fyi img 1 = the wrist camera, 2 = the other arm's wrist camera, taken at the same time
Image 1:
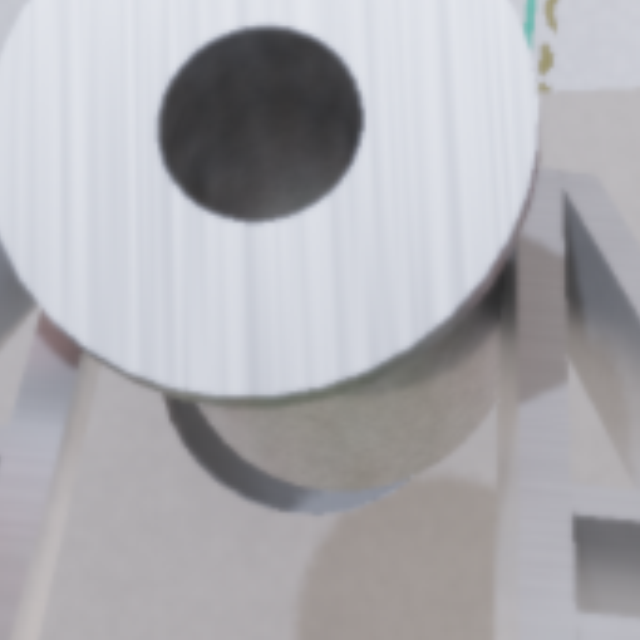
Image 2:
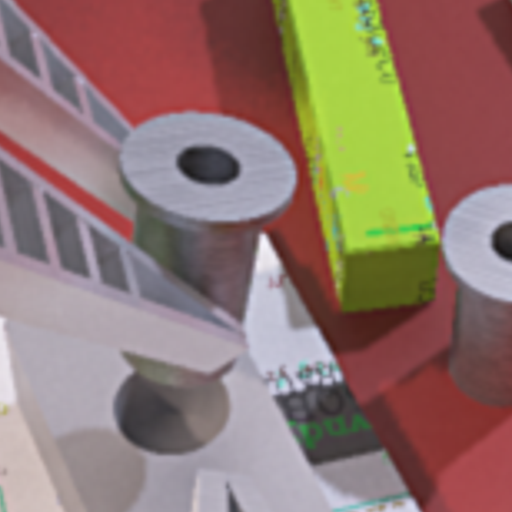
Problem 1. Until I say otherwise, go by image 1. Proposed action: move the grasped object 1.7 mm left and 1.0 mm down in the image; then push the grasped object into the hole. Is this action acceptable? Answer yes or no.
No. Swing the grasped object's top 8 degrees right and 12 degrees down in the image, pivoting on its tip. Then make that move, and push it straight in.
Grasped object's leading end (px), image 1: [350, 323]
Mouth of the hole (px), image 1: [315, 357]
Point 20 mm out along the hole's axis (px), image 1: [314, 339]
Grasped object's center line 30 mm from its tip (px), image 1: [261, 125]
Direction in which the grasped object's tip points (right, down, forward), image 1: [0.03, 0.40, 0.92]
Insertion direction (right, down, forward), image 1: [-0.10, 0.19, 0.98]
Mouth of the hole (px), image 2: [171, 406]
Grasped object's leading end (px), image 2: [178, 344]
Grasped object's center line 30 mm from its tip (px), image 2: [208, 167]
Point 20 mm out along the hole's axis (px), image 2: [166, 319]
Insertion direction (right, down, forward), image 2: [-0.01, 0.63, 0.78]
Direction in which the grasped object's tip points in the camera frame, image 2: [-0.16, 0.76, 0.63]
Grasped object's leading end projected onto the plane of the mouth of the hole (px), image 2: [182, 414]
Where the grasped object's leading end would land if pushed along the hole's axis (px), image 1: [347, 339]
